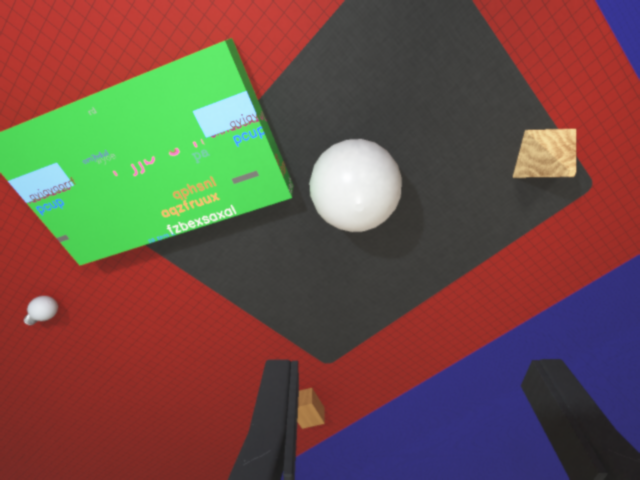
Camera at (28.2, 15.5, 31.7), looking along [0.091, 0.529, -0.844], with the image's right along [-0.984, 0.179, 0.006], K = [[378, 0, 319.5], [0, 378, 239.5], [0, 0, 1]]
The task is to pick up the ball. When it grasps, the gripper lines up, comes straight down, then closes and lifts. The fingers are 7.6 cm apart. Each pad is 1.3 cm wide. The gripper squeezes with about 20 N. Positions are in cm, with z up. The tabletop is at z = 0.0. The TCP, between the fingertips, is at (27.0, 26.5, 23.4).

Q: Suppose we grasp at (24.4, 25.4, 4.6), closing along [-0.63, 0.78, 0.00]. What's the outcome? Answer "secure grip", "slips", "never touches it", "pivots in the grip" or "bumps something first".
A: never touches it
